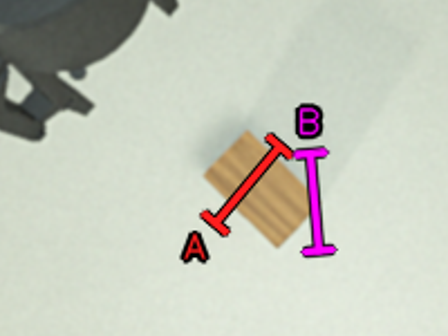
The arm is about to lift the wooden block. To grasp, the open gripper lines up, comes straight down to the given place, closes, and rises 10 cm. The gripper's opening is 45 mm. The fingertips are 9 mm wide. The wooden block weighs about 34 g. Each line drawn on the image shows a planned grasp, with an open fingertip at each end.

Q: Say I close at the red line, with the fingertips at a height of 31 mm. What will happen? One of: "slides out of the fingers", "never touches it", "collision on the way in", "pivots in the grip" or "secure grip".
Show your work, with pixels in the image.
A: Open fingertips: (215, 223) and (279, 146)
Way in: clear.
The fingers overlap it by 13 mm from their tips.
Width at the pads: 28 mm
Once gripped, the pads press on it head-on.
Weight: about 34 g
Center of mass: (263, 192), 7 mm horizontally from the middle of where it's gripped
The pads can hold that.
Answer: secure grip
